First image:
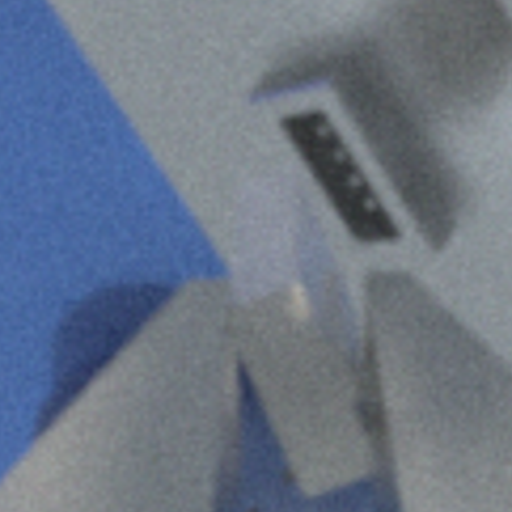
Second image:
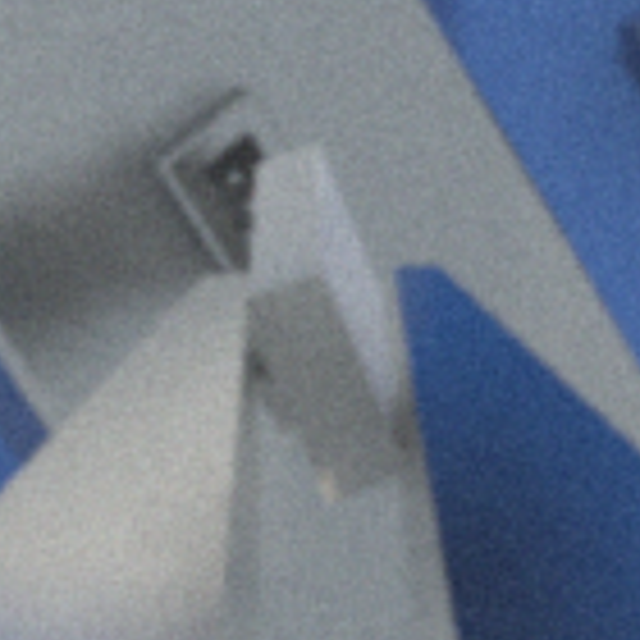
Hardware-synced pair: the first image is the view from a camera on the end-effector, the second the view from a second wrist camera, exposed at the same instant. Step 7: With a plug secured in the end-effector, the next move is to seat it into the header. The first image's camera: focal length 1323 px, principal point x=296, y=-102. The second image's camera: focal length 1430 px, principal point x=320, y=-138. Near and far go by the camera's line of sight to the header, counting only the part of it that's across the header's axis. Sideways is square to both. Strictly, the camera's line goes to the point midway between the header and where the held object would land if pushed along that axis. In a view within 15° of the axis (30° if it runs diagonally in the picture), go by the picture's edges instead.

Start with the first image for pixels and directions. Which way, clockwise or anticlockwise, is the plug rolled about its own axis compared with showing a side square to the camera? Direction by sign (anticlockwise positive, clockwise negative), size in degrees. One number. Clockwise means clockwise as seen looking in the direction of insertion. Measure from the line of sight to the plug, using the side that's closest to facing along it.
19
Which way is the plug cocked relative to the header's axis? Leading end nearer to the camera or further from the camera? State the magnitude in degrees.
31° further
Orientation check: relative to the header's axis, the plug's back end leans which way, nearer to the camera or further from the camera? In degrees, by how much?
31° nearer
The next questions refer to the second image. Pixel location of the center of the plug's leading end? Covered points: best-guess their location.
x=319, y=231
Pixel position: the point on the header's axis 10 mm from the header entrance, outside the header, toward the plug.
x=326, y=233
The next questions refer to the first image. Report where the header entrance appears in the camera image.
x=340, y=178
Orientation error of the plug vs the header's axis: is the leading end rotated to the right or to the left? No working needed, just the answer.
left
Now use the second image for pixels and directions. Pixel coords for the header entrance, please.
x=269, y=221
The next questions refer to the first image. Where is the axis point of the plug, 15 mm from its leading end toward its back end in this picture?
x=300, y=337
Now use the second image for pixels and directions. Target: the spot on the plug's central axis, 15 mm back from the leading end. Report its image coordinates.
x=323, y=331
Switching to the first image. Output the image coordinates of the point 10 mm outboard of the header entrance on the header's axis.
x=290, y=251
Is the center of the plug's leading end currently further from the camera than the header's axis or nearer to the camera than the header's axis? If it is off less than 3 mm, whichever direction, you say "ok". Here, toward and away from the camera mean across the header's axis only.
ok
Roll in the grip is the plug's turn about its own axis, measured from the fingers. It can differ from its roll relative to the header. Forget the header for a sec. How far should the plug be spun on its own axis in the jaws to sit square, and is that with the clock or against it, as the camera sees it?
19 degrees with the clock
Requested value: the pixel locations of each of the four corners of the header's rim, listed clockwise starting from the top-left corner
x=276, y=118, x=322, y=107, x=404, y=238, x=357, y=244
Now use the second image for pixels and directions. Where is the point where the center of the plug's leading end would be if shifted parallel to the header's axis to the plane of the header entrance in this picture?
x=268, y=220
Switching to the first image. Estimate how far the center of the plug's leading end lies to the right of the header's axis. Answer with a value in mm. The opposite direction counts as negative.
0
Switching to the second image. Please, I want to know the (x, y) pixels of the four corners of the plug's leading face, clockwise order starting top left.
x=253, y=164, x=317, y=140, x=383, y=296, x=321, y=318
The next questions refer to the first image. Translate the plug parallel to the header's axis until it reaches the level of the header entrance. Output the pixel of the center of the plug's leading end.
x=340, y=179
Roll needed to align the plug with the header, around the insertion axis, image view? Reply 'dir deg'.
ccw 8
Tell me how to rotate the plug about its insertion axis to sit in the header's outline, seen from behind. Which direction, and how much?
Counterclockwise, 8 degrees
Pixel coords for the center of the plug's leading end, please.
x=296, y=244
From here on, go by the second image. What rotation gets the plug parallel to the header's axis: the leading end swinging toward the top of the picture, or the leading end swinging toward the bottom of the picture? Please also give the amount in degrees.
27° down
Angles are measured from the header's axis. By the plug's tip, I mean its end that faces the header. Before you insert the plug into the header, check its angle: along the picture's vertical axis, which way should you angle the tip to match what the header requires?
Down
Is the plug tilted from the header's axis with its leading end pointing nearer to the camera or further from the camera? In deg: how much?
23° further
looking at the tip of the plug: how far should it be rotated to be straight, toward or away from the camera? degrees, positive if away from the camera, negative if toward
-23°
